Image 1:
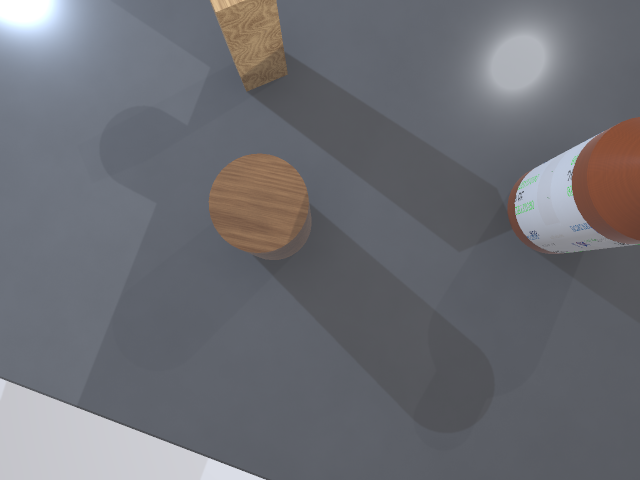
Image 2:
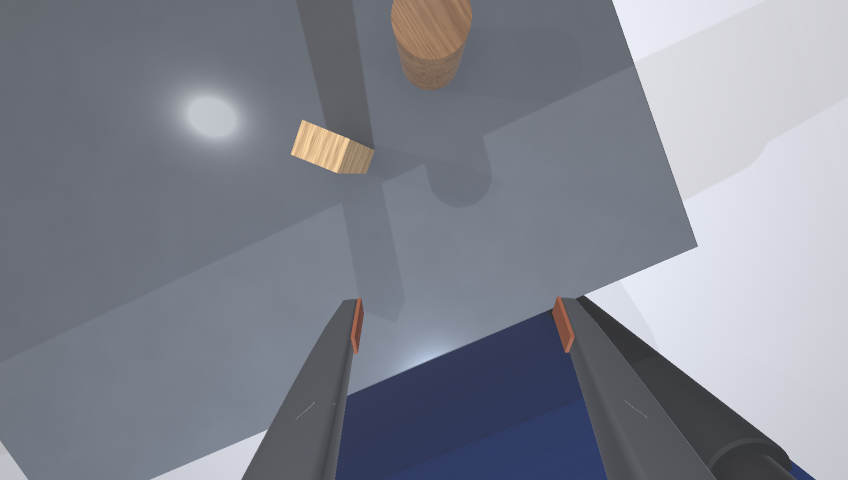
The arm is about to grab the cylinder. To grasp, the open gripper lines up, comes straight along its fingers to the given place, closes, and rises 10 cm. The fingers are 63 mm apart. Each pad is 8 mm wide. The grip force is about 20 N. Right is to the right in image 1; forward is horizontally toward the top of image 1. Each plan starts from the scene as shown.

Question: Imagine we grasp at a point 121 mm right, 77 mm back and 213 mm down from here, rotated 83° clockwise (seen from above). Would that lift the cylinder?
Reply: No.

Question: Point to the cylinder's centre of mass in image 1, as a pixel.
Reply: [267, 213]

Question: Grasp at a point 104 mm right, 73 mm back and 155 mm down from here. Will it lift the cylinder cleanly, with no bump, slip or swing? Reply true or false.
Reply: false

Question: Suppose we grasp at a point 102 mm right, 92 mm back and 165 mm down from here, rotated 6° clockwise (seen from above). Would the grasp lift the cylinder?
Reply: Yes
